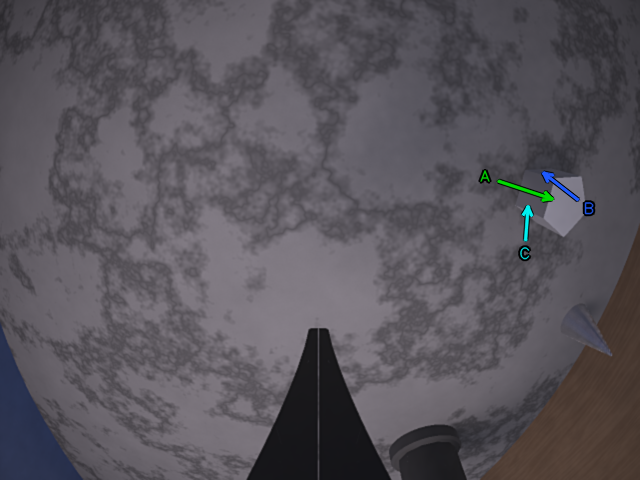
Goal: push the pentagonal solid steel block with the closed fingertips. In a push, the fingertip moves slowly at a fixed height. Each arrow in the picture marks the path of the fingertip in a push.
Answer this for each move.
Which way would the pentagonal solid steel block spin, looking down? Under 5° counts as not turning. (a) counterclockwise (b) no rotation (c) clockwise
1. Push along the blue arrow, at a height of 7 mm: a
